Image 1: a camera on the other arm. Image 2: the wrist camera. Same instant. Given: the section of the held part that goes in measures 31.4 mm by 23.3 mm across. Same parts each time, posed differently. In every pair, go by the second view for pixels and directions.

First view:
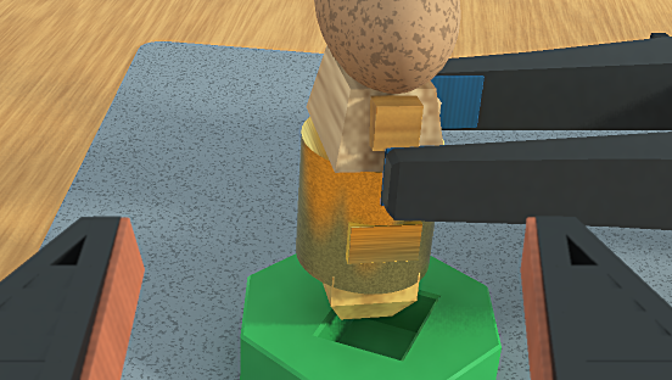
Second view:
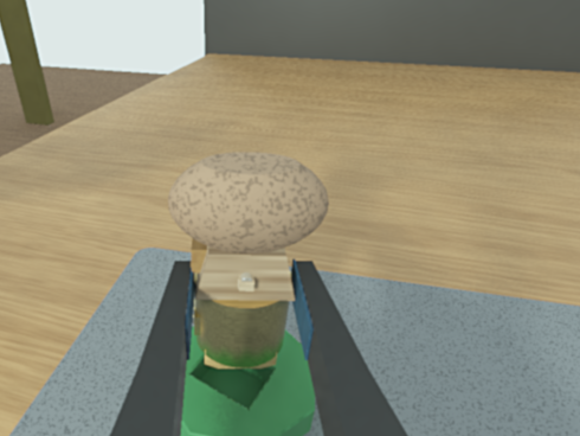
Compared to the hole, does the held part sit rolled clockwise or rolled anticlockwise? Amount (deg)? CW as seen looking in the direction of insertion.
Anticlockwise, 34 degrees
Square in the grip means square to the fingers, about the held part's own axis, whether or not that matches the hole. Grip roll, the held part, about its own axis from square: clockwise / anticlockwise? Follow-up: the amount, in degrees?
0 degrees
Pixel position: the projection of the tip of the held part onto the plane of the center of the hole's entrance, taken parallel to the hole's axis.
[238, 361]
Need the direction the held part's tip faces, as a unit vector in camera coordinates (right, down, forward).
[-0.02, 0.84, 0.55]
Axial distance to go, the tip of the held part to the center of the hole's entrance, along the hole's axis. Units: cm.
0.40 cm

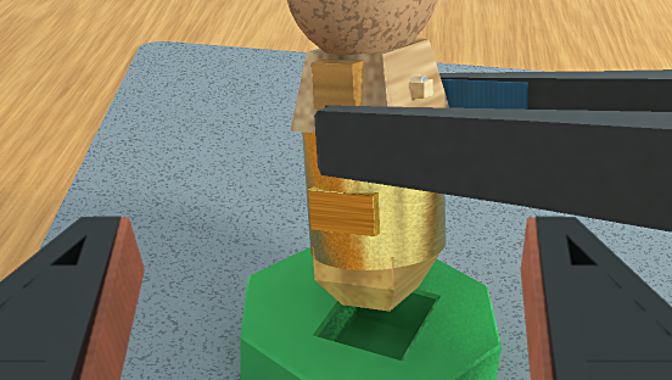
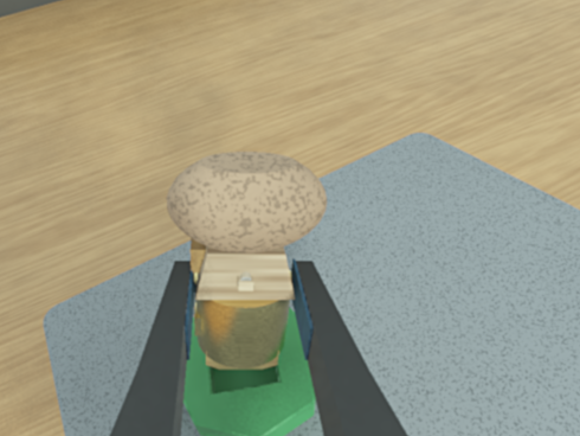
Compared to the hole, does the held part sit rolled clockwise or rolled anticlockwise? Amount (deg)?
Clockwise, 6 degrees
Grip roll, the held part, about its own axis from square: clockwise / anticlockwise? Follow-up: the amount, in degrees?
0 degrees
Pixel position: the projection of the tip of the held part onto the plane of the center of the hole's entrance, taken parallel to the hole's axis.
[241, 362]
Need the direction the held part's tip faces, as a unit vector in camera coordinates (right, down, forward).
[0.00, 0.84, 0.54]
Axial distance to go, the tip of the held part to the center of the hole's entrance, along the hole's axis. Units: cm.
0.66 cm
